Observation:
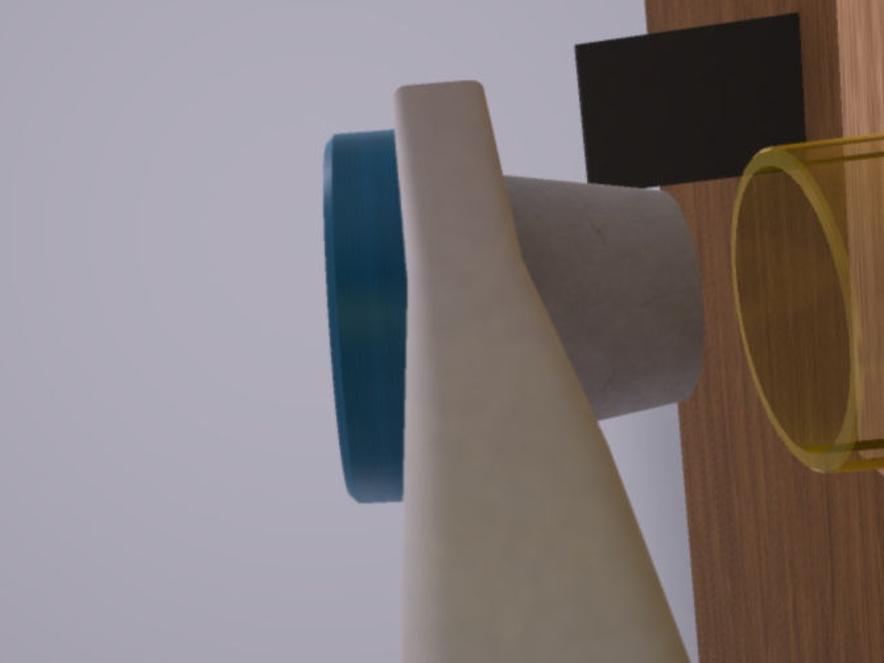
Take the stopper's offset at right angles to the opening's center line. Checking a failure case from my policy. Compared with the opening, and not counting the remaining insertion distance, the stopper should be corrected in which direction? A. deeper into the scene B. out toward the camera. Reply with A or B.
B
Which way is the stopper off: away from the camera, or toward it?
away
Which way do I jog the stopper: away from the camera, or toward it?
toward
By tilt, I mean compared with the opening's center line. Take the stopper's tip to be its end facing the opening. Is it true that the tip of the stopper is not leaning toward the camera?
Yes
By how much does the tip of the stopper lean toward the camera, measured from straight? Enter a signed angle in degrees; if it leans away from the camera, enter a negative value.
-3°
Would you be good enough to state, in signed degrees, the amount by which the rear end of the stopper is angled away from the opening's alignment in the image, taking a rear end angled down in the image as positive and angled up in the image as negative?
-3°
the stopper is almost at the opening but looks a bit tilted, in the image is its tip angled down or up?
its tip is angled down.
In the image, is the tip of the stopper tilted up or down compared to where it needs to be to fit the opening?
down
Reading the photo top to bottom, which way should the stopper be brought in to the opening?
Toward the bottom
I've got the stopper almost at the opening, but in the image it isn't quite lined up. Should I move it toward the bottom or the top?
bottom
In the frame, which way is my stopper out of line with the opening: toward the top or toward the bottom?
top
